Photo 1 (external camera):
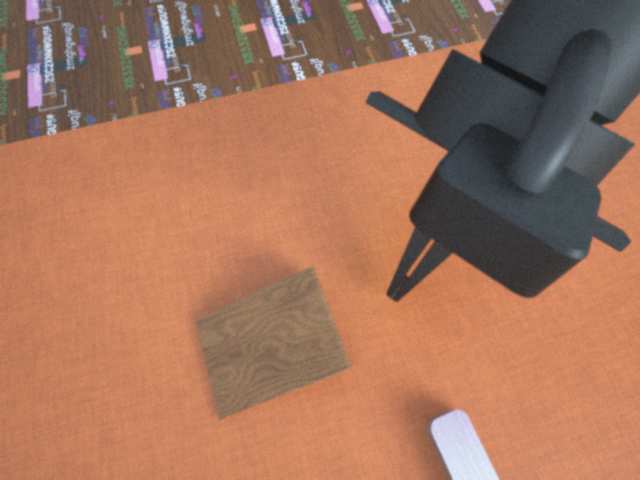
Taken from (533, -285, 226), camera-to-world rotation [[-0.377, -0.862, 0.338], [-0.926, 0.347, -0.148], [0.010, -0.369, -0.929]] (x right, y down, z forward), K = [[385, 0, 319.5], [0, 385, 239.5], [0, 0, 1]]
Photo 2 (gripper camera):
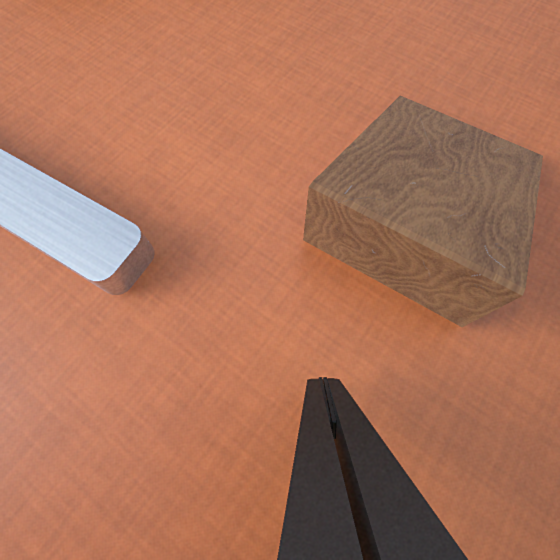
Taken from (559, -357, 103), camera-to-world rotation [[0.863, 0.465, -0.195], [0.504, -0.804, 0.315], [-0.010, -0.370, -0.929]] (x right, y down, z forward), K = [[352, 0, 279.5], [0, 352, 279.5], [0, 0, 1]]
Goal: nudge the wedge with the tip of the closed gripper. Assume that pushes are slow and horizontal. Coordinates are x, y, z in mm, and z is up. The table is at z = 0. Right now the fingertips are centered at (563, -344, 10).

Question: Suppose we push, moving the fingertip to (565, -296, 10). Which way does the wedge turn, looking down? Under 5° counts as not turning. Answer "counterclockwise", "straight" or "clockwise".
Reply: straight

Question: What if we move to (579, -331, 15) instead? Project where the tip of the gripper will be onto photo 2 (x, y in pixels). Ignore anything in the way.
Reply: (406, 369)
